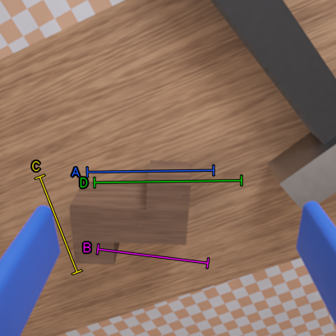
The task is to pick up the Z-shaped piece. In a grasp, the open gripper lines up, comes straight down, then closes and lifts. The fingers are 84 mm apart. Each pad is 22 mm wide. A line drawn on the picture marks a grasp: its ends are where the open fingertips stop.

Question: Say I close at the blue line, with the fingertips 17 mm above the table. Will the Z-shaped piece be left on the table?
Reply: No.
